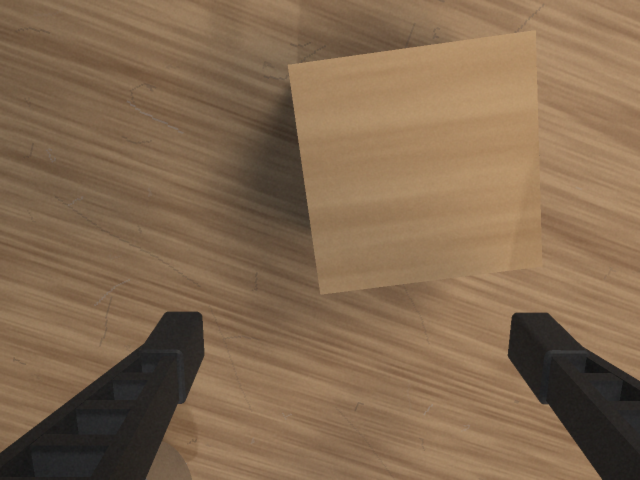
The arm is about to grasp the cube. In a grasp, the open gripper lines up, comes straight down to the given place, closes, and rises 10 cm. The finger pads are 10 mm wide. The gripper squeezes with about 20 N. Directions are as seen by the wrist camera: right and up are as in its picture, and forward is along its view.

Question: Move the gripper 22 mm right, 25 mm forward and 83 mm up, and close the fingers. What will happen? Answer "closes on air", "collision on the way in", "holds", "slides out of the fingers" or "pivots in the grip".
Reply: slides out of the fingers
